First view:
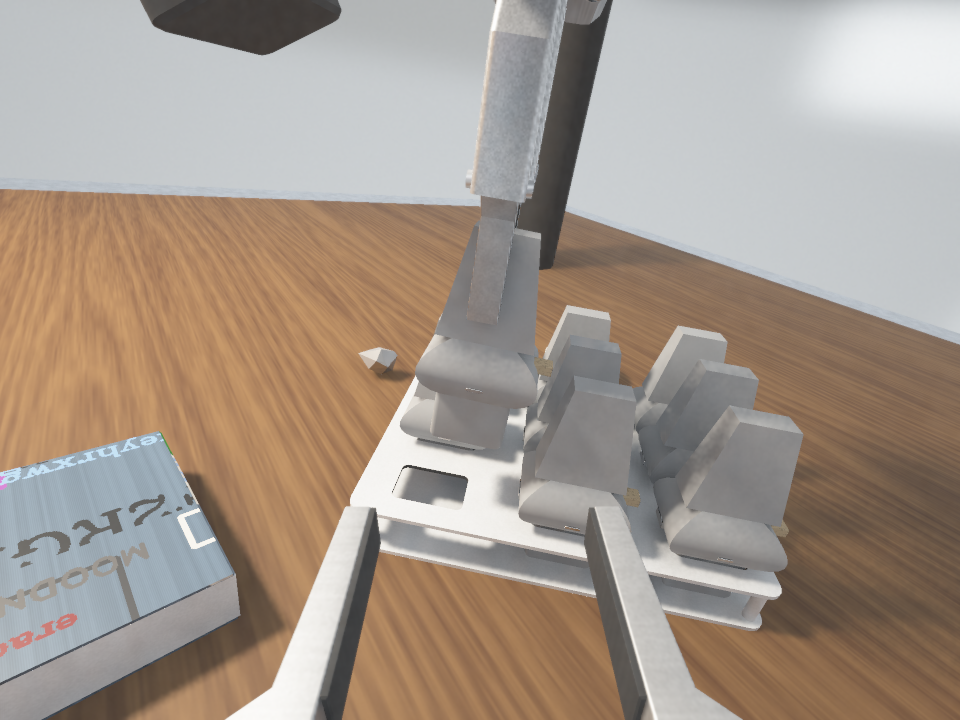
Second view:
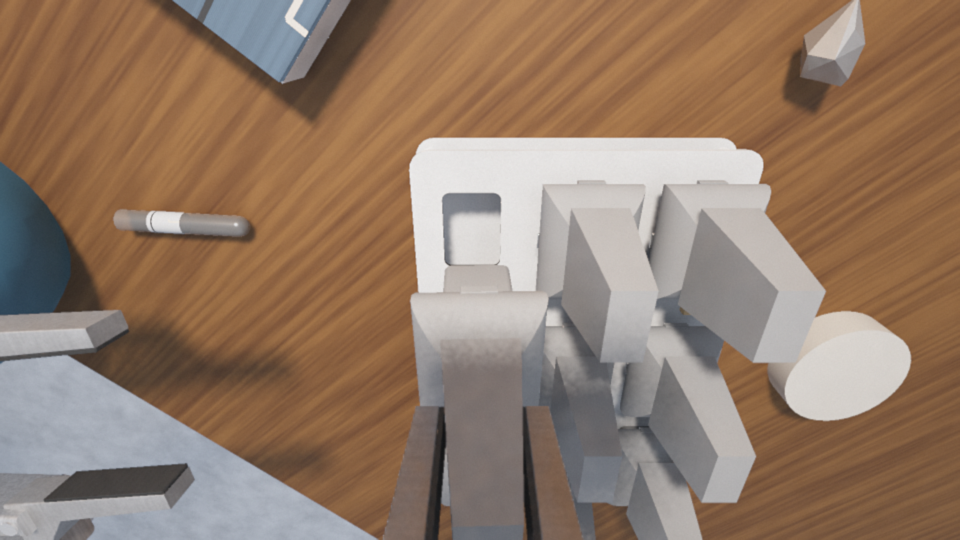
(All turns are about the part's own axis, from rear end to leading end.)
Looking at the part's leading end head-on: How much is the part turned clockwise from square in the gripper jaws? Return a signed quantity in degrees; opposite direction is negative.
0
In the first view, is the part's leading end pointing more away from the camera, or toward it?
away
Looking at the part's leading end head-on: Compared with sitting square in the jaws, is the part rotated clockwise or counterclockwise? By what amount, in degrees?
0 degrees
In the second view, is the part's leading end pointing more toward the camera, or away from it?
away
